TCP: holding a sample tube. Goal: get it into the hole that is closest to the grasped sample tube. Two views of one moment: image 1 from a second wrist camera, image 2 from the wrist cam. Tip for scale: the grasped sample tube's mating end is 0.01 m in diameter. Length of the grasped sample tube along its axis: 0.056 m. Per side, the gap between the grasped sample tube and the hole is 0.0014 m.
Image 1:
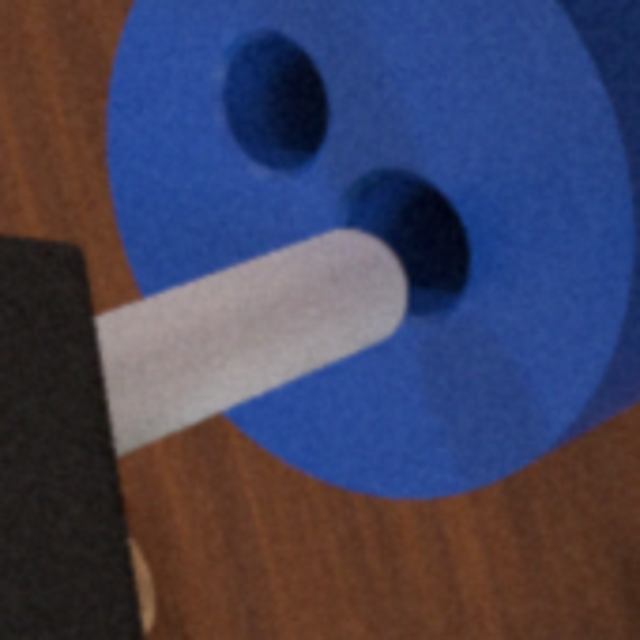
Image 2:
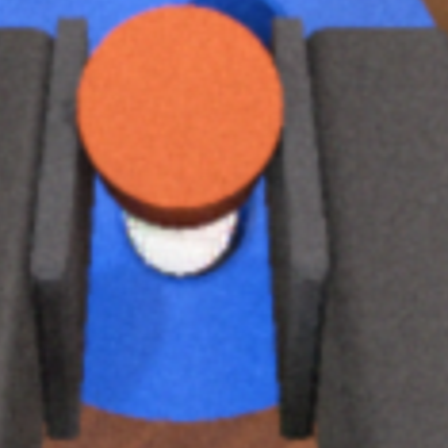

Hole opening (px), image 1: [399, 248]
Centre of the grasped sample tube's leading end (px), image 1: [361, 283]
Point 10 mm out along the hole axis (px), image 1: [324, 277]
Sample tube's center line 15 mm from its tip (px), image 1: [238, 332]
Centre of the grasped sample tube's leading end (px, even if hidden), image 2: [180, 221]
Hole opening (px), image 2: [185, 213]
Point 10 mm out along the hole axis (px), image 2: [186, 199]
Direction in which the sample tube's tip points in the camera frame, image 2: [0.00, 0.31, 0.95]
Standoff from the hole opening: 6.7 mm
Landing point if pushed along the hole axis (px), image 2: [180, 229]
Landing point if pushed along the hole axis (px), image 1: [411, 263]
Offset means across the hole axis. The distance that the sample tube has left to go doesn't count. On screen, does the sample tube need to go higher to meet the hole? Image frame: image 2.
Yes
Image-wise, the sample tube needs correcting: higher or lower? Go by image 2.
Higher
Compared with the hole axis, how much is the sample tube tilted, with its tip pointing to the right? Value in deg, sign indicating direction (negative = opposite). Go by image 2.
0
